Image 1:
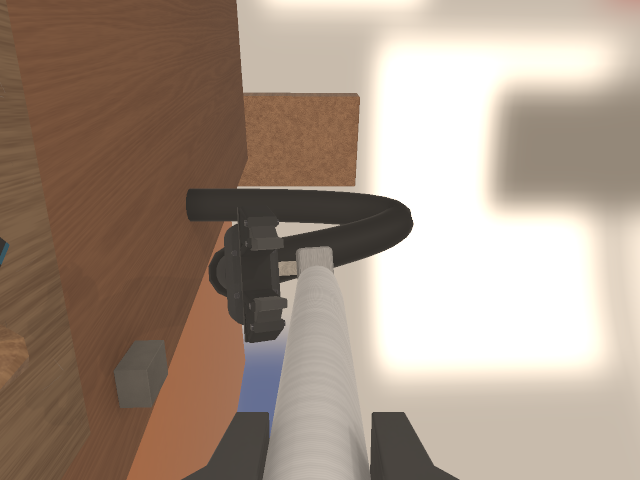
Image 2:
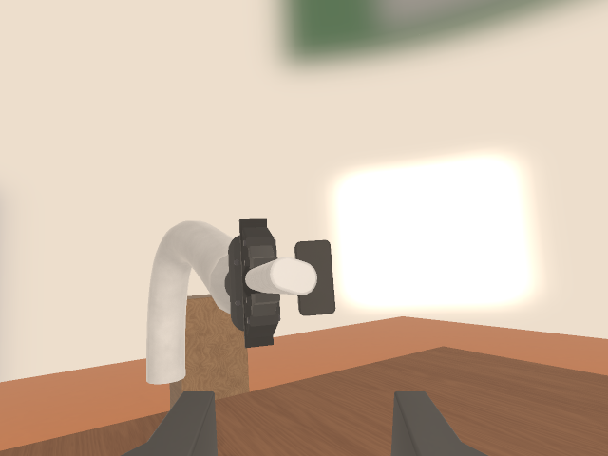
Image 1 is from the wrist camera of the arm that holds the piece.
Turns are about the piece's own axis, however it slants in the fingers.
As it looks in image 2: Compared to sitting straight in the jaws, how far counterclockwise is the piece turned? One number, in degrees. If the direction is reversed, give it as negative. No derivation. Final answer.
-21
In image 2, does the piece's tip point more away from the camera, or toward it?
Toward
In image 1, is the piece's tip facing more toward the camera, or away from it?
Away
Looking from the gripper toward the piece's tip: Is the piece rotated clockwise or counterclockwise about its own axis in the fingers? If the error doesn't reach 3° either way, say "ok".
Counterclockwise
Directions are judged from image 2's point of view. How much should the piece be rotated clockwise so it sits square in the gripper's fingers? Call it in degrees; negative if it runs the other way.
-21
